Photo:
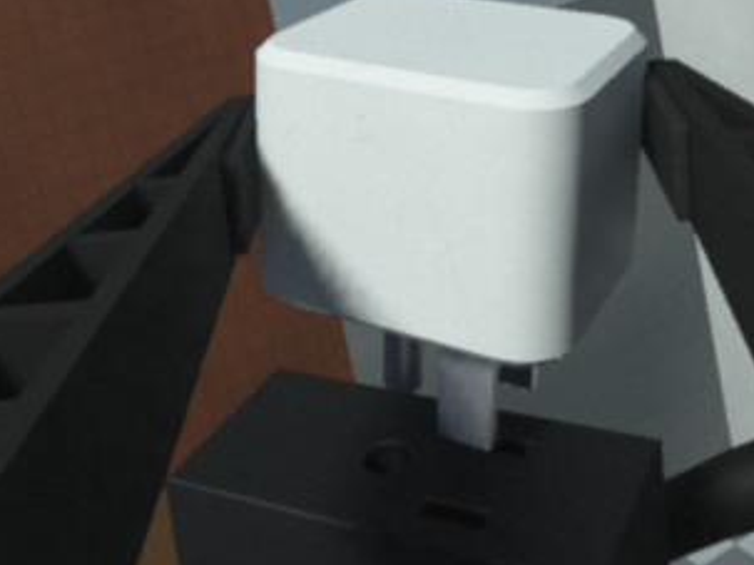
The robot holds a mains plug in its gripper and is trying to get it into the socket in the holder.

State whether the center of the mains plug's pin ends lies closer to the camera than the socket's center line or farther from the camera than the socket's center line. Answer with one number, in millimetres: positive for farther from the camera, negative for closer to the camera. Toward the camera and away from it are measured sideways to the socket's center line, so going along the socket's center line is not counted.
5

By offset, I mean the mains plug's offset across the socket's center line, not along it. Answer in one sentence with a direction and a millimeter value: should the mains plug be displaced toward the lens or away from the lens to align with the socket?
It should be displaced 5 mm toward the lens.

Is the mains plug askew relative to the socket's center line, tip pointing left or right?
Left

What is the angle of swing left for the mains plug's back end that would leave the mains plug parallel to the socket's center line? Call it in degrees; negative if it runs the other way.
6

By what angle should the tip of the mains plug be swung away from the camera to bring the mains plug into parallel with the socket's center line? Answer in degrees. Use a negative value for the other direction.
-2

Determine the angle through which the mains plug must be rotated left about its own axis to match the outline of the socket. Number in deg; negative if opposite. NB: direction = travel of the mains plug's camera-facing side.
-1
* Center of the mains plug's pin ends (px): [448, 398]
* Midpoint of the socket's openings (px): [434, 466]
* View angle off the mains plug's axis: 56°
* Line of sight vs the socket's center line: 55°
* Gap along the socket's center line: 5 mm
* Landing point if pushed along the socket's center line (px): [452, 436]
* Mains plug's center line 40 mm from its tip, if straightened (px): [414, 71]
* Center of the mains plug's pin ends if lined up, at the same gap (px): [429, 427]
